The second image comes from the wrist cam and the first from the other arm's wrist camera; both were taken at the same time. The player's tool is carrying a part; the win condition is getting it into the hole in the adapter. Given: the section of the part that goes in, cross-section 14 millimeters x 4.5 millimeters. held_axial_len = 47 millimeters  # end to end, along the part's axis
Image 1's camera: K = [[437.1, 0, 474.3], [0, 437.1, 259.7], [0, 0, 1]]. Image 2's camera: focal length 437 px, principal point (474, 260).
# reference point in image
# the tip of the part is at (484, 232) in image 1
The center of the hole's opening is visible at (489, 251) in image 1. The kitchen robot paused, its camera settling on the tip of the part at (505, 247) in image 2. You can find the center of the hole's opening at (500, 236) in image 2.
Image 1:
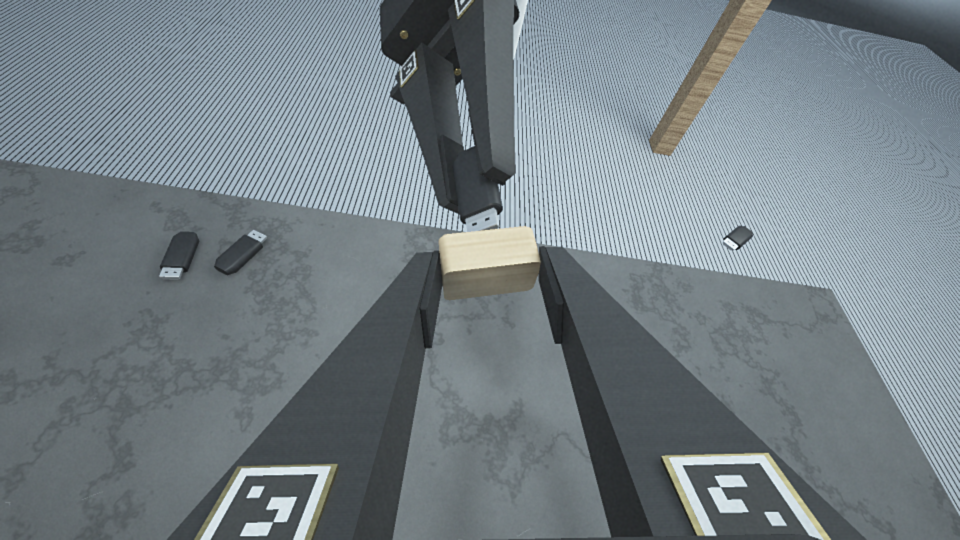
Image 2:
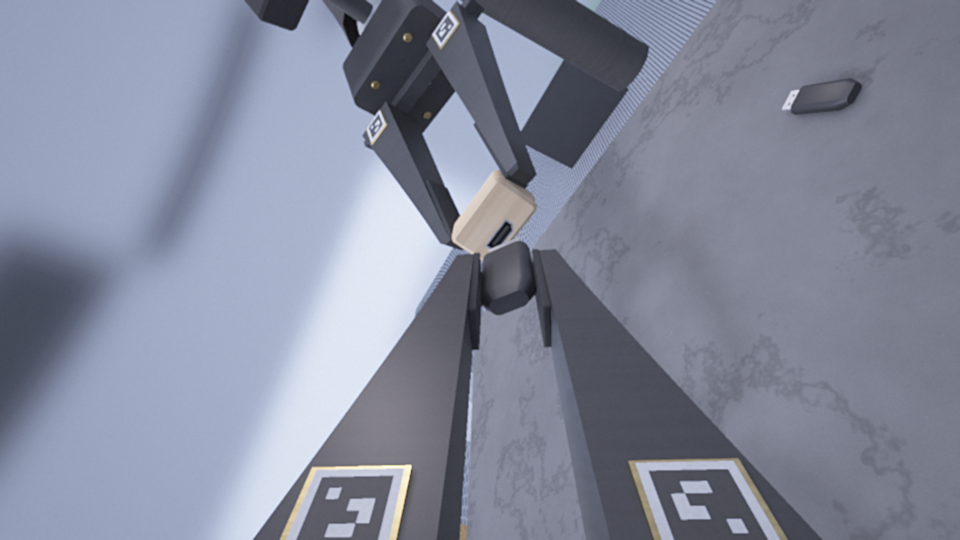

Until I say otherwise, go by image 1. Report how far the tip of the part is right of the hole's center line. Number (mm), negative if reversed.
-1
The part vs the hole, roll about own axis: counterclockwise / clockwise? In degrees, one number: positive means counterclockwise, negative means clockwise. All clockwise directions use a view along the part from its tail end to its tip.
-29
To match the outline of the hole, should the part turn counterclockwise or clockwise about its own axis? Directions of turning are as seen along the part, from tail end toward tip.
counterclockwise
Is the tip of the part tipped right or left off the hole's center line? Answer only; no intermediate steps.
left
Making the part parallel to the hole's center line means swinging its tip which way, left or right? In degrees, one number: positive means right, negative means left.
2
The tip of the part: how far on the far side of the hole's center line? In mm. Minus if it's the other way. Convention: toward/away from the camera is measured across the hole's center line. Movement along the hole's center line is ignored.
2
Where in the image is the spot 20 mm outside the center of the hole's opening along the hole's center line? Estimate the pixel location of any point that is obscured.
(481, 212)
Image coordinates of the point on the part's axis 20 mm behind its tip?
(478, 195)
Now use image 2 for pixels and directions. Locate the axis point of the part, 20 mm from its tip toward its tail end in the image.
(506, 268)
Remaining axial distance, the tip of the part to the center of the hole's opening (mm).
11 mm
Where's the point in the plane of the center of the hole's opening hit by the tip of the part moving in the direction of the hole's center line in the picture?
(504, 238)
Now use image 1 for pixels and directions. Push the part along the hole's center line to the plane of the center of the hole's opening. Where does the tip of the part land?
(488, 254)
